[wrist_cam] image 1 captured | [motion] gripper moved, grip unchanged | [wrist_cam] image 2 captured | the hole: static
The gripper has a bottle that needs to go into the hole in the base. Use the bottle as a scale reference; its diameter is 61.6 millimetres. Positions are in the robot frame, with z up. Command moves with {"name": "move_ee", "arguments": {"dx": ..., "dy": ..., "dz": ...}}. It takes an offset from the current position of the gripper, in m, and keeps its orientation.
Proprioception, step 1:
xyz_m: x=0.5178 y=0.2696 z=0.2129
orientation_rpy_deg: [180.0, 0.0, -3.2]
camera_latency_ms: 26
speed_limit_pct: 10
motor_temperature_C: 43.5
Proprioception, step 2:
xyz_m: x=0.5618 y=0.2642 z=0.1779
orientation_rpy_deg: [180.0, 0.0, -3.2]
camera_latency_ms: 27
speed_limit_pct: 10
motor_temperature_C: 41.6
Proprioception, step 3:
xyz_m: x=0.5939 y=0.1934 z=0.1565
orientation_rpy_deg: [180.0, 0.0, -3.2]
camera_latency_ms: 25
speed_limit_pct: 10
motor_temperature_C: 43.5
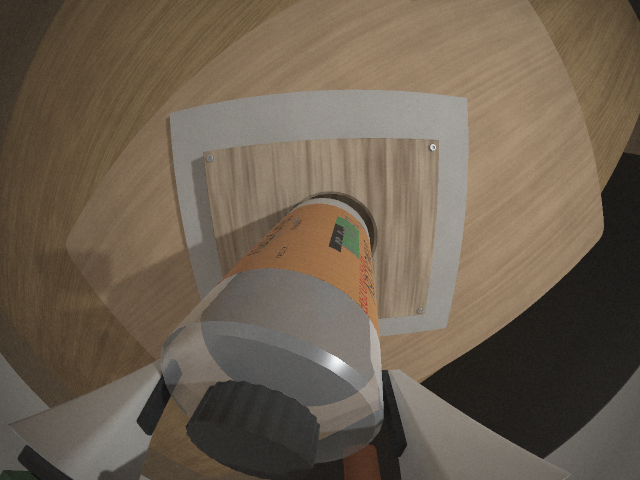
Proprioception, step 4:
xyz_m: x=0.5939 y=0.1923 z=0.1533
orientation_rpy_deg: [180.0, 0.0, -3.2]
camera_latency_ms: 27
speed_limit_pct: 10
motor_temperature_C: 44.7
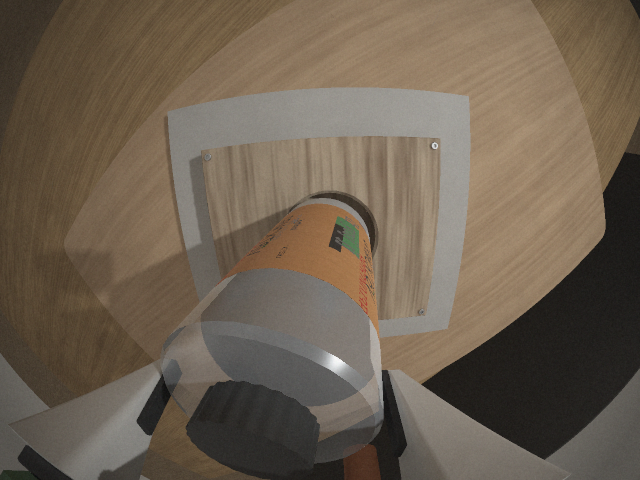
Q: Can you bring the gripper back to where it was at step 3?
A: {"name": "move_ee", "arguments": {"dx": 0.0000, "dy": 0.0011, "dz": 0.0032}}
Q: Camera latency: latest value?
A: 27 ms
